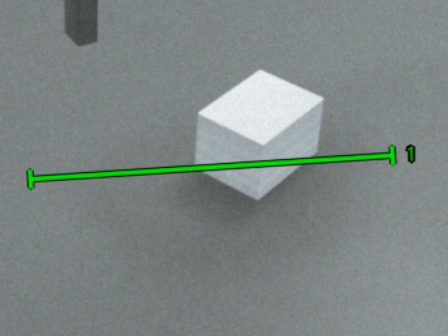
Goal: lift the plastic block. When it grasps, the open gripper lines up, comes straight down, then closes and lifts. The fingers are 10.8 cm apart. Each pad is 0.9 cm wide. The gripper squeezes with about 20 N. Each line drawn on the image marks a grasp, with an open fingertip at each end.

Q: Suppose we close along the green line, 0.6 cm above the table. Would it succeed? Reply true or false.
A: false
